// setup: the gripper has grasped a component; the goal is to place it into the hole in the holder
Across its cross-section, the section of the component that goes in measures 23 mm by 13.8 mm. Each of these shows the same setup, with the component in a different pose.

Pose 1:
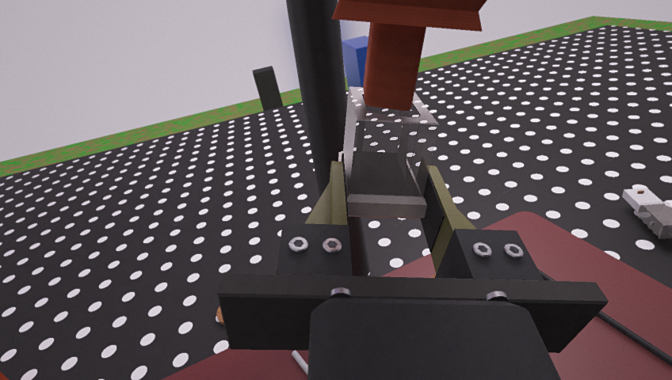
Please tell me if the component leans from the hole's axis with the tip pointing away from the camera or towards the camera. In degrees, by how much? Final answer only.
1° away
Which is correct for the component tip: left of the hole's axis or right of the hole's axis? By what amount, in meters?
0.0015 m left
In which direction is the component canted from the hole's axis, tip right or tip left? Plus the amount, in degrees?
0°
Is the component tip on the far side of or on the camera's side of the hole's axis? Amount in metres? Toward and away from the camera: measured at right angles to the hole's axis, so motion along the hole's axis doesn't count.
0.0030 m to the camera's side

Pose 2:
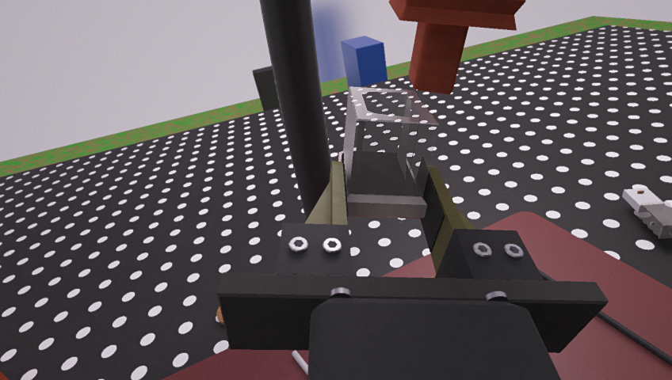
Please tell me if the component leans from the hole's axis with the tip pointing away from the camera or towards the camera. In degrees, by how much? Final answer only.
2° away
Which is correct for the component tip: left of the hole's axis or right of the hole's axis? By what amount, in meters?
0.0122 m right
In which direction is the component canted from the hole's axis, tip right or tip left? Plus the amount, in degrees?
1° left
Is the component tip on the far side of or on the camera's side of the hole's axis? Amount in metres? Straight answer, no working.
0.0270 m to the far side

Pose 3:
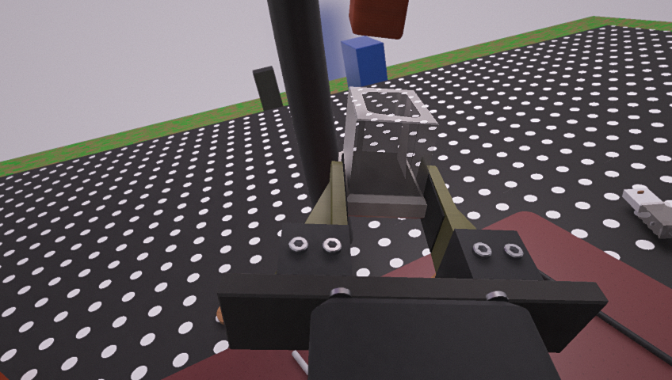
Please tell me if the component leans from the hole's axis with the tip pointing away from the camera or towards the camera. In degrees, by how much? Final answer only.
6° away
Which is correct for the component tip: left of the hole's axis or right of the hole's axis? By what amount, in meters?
0.0078 m left
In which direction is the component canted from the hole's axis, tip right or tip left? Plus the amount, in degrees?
1° left
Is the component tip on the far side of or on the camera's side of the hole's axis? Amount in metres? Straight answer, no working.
0.0013 m to the camera's side

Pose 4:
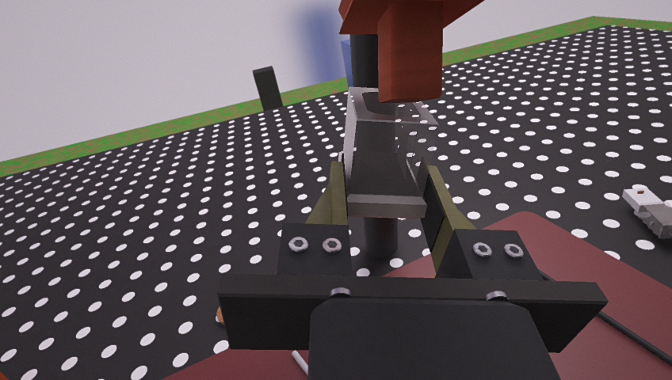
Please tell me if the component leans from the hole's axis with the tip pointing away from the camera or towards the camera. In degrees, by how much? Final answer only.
20° towards
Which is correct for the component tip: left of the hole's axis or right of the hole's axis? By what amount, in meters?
0.0053 m right
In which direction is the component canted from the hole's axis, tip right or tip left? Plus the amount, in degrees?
9° right
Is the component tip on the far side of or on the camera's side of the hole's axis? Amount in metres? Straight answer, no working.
0.0083 m to the camera's side

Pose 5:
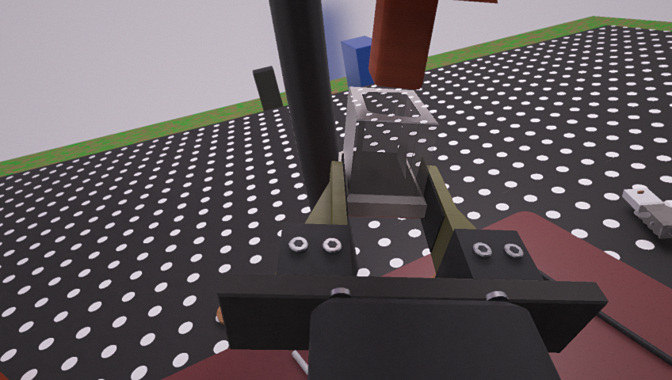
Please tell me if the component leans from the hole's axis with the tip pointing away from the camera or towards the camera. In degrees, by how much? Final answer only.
0°
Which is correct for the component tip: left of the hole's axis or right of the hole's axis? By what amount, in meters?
0.0000 m
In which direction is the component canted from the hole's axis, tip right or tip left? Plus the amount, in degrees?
0°
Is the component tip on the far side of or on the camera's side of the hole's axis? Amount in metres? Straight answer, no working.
0.0000 m

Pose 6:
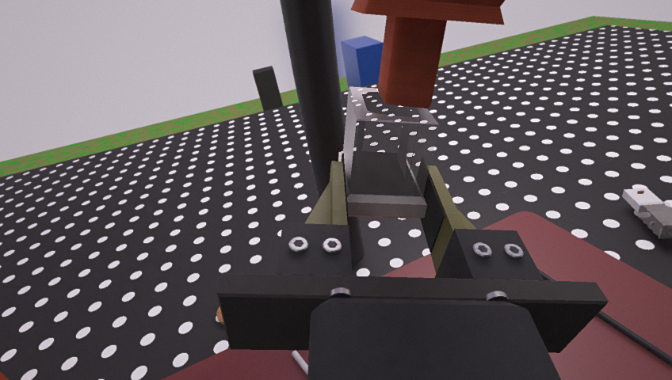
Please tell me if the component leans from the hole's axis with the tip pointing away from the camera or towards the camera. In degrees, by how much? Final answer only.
4° towards
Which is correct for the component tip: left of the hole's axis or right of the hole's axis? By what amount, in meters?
0.0037 m right
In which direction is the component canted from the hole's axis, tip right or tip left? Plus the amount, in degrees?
1° right
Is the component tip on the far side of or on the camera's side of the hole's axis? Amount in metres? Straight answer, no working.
0.0008 m to the far side

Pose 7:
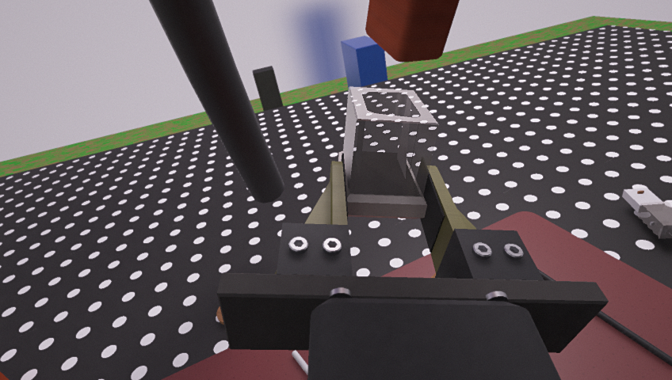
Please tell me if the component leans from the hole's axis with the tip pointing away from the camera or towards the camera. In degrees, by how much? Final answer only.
17° away
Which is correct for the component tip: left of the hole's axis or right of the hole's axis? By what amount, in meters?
0.0005 m right
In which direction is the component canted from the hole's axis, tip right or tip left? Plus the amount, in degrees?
4° left
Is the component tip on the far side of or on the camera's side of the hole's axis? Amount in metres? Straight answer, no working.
0.0055 m to the camera's side
